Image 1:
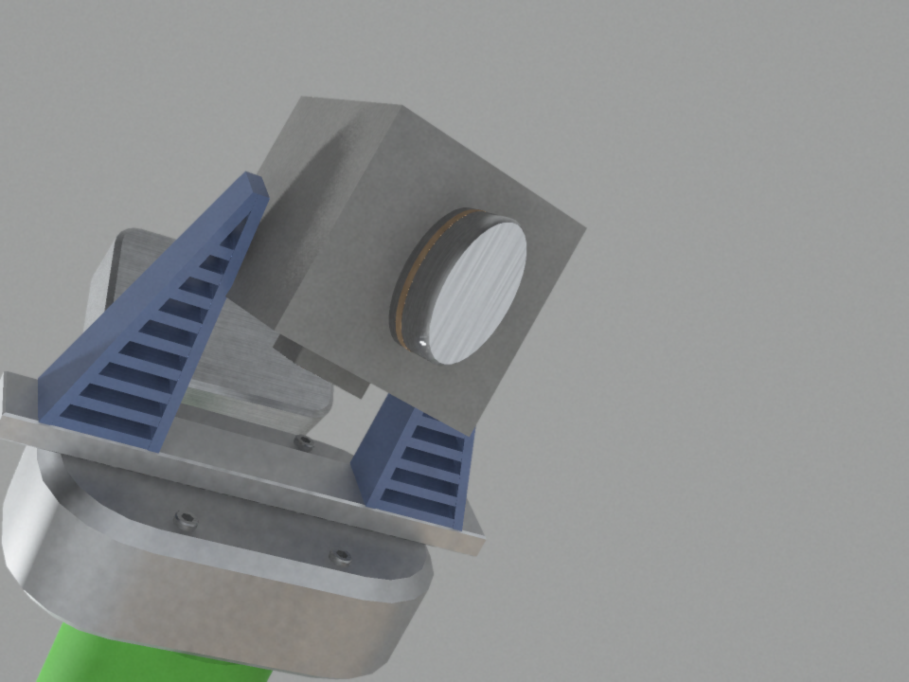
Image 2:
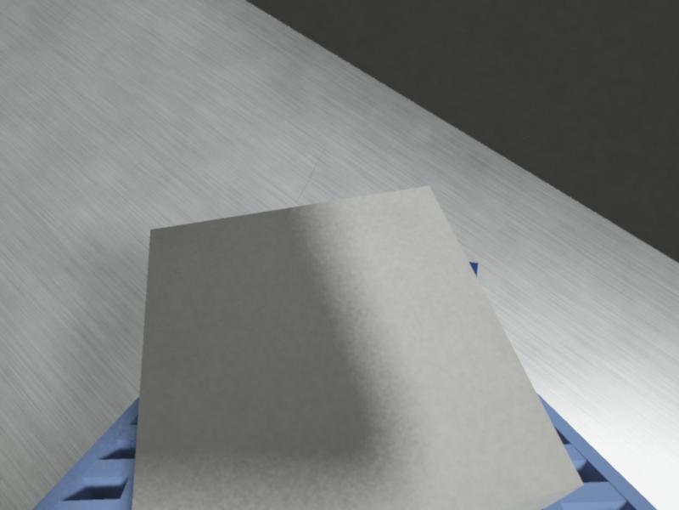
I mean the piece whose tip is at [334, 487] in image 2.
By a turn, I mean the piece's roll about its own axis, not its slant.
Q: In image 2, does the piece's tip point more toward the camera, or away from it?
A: away
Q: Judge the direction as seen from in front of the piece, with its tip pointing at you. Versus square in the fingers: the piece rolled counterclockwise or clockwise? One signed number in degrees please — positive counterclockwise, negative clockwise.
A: -11
